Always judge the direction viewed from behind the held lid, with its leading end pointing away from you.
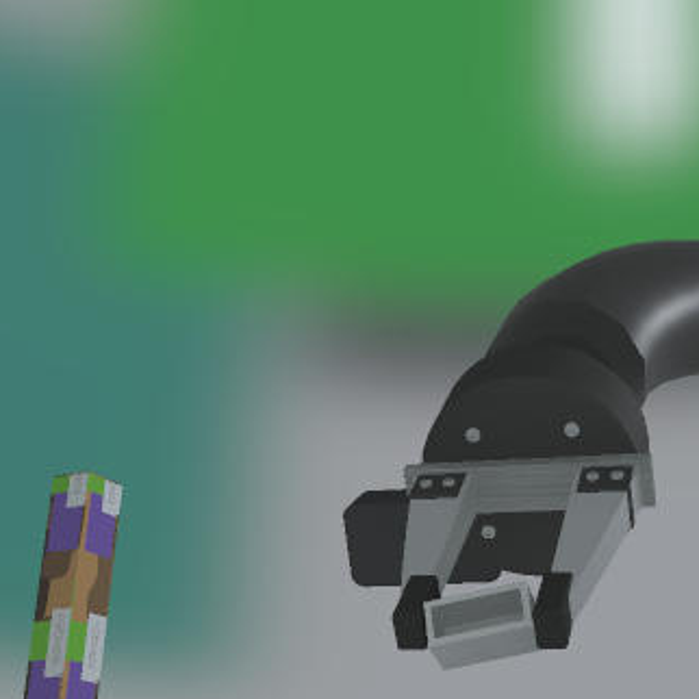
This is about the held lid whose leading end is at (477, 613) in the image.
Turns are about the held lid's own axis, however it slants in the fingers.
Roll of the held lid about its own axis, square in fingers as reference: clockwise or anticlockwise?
Clockwise
